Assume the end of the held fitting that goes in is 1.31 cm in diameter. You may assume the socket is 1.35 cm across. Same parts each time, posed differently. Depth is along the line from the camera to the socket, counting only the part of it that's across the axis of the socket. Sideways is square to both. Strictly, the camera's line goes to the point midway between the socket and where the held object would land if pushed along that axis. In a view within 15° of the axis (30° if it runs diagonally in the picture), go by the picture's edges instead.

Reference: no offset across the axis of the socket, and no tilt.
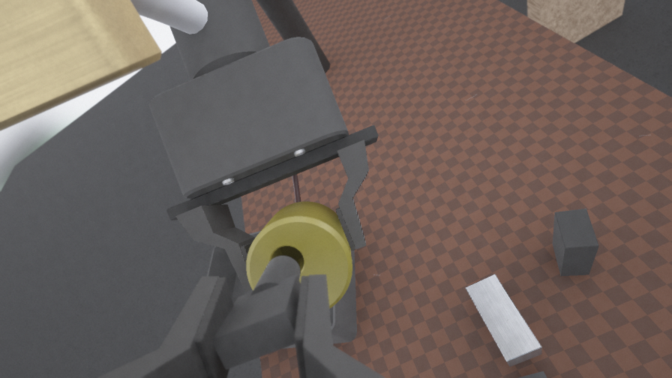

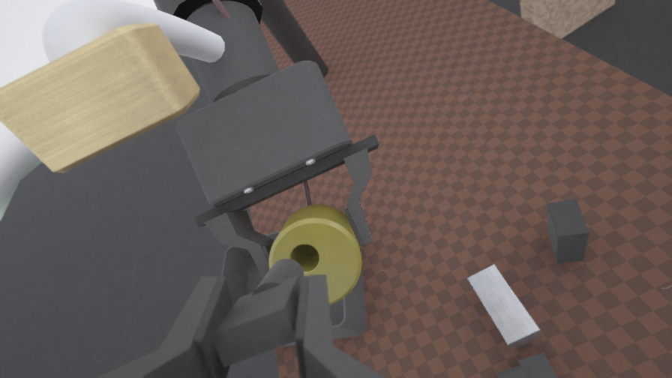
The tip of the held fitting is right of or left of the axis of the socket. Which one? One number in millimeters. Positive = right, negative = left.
-4.9
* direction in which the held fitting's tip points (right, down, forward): [0.03, -0.11, 0.99]

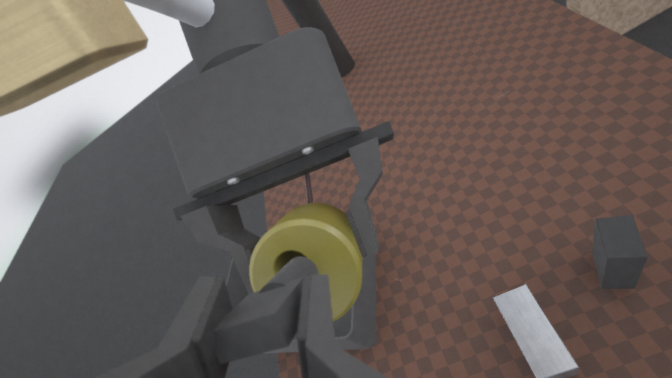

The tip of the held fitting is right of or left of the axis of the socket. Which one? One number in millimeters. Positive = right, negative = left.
4.3
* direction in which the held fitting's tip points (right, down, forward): [0.20, -0.15, 0.97]

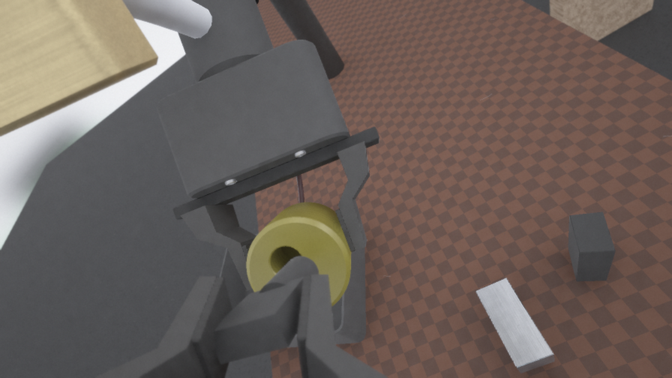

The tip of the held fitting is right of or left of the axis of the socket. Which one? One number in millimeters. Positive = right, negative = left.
7.6
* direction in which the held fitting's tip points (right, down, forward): [0.21, -0.15, 0.97]

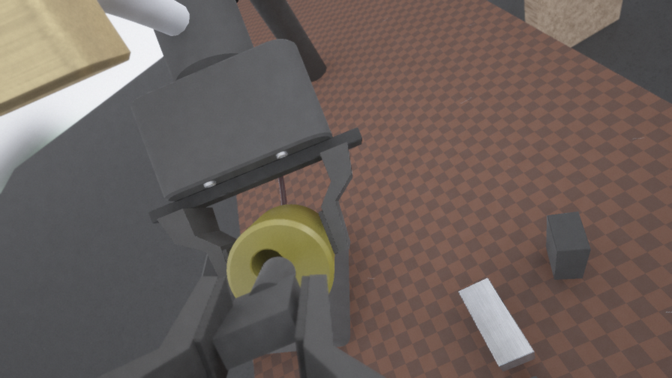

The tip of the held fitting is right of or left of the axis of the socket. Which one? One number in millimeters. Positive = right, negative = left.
4.9
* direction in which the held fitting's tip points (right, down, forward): [-0.06, -0.14, 0.99]

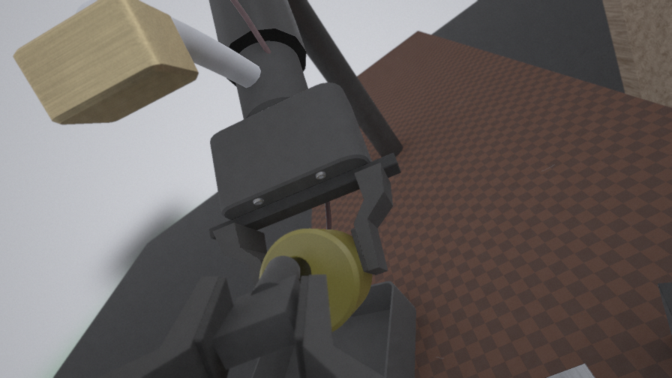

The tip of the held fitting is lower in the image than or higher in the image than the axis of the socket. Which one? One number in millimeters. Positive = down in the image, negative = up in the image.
-2.0
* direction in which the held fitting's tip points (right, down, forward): [-0.01, -0.16, 0.99]

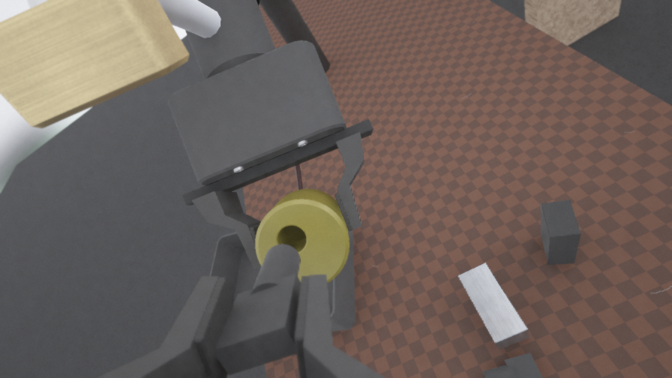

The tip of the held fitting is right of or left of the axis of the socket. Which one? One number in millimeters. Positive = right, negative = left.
0.1
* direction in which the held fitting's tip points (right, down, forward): [-0.01, -0.34, 0.94]

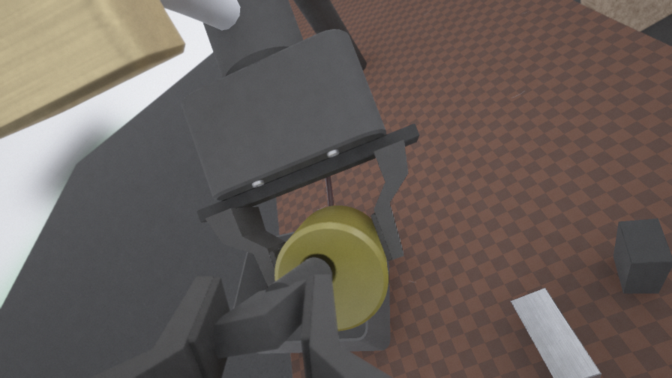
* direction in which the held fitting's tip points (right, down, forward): [0.37, -0.14, 0.92]
